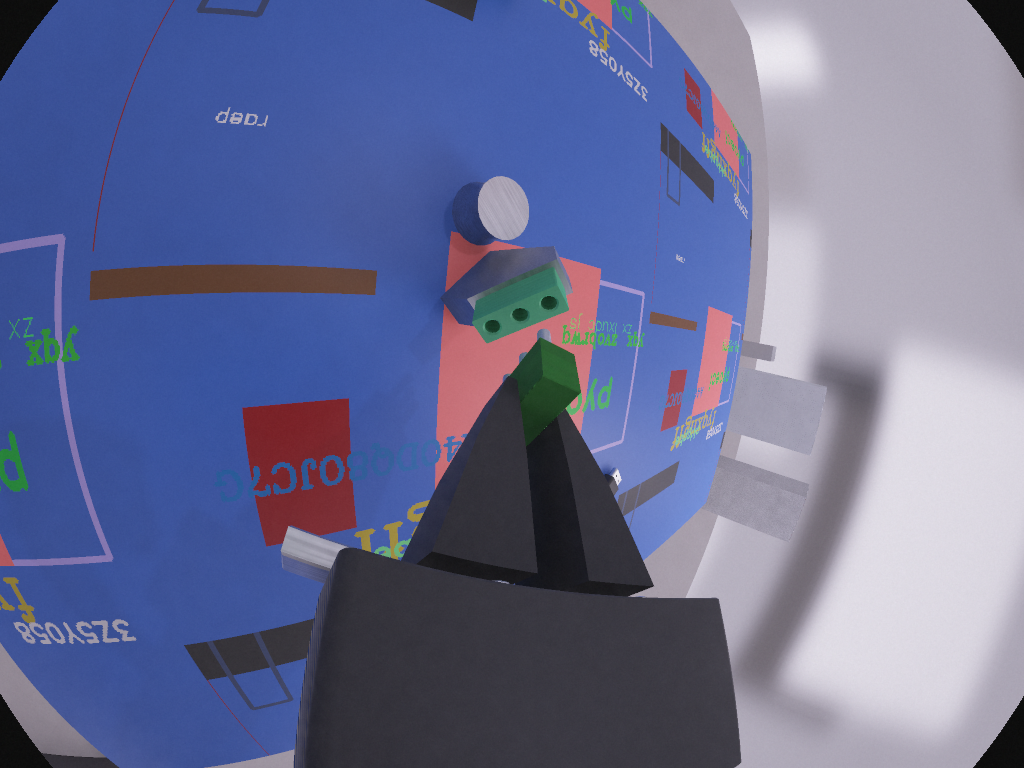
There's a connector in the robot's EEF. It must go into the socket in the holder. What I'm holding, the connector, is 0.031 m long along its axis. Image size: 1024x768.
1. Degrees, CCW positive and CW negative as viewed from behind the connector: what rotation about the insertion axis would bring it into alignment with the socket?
-33°

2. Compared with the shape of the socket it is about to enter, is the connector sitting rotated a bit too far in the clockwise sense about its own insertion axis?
No

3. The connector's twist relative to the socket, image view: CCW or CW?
CCW

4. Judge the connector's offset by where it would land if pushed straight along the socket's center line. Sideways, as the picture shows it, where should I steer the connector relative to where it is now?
Further left

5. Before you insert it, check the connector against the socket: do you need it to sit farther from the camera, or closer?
Closer
